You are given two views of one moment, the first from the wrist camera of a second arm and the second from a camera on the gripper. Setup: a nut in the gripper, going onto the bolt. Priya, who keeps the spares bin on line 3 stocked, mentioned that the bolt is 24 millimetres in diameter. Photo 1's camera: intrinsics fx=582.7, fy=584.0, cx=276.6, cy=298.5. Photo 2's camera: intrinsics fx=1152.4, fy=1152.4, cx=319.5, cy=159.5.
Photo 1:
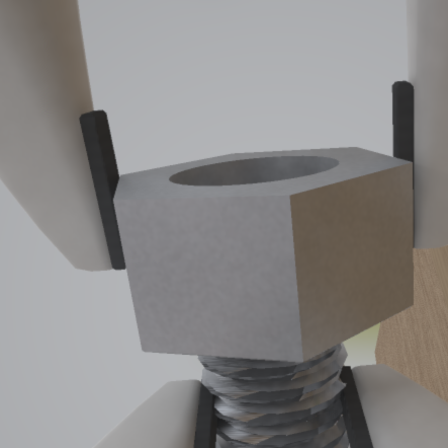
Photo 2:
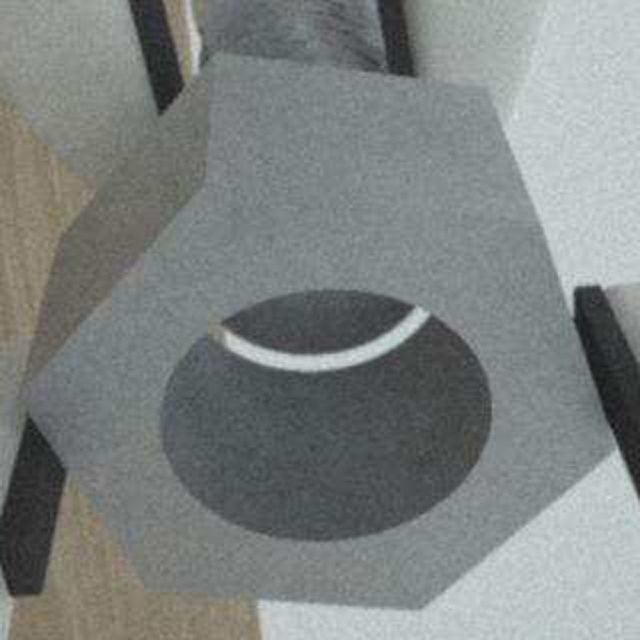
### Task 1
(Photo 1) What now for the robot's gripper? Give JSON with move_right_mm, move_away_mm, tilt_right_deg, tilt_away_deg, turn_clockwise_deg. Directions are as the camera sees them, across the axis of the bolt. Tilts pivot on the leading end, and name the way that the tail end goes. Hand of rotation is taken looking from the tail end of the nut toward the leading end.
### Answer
{"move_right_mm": -0.1, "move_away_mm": 0.0, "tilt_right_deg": 0, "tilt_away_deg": 0, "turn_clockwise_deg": 0}
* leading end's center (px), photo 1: (267, 301)
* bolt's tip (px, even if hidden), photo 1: (267, 305)
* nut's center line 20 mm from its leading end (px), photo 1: (254, 172)
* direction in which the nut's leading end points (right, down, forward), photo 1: [0.09, 0.93, 0.36]
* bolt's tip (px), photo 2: (314, 259)
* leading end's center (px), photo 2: (313, 263)
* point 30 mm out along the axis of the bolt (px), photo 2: (336, 518)
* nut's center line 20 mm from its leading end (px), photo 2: (326, 420)
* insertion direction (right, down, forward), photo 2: [-0.05, -0.50, 0.87]
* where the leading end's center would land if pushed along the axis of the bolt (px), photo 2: (313, 259)
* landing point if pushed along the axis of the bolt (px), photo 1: (268, 305)
